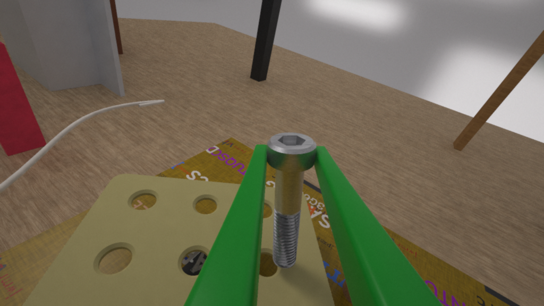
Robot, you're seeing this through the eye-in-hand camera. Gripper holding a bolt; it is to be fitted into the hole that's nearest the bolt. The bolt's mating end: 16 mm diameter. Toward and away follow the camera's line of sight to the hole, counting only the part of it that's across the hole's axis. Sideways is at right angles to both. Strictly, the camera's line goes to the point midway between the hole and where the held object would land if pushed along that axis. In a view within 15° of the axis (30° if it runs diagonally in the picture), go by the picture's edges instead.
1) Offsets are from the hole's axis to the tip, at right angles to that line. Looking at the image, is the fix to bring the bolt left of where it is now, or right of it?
The fix is to bring it left.
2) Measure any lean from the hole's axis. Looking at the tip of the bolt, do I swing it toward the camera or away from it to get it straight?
Away
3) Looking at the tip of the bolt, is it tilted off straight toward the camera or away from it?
Toward
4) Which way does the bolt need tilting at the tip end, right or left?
Left
